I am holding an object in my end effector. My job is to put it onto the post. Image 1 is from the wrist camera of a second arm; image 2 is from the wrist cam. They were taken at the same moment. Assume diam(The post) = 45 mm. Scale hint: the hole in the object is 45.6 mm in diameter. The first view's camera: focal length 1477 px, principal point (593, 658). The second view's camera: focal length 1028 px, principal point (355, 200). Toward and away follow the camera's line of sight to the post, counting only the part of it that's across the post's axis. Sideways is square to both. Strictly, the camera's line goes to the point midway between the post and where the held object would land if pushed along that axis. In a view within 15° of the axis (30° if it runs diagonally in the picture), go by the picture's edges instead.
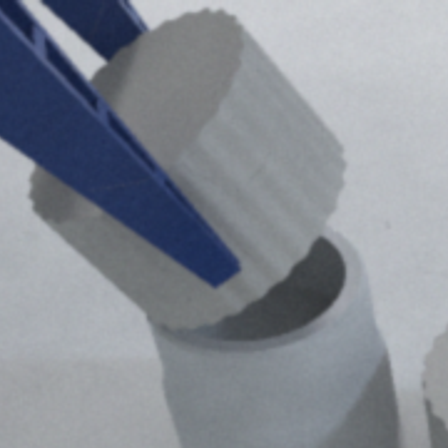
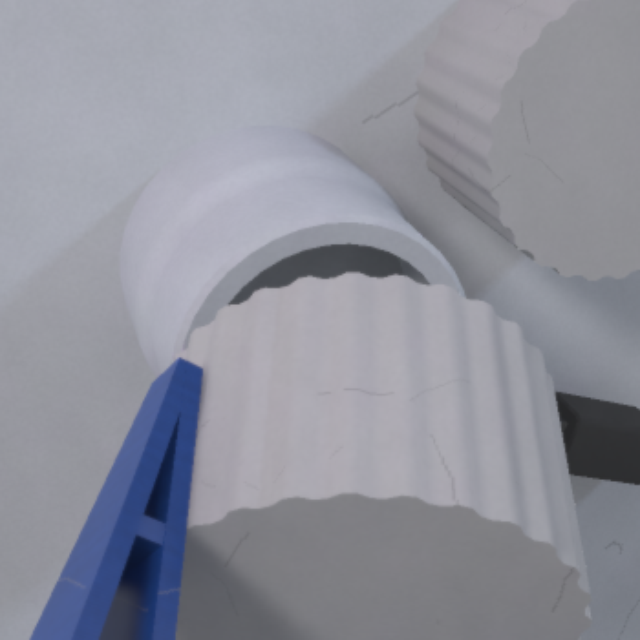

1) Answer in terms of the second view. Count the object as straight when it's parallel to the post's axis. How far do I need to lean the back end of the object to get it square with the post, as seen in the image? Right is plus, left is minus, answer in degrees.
26°
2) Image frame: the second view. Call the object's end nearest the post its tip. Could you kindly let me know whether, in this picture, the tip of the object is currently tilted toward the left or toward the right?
The tip is tilted toward the right.
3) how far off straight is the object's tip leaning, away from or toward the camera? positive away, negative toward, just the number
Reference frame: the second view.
-10°
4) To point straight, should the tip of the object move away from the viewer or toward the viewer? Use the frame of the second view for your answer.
away
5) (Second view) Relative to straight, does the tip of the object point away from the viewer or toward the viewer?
toward
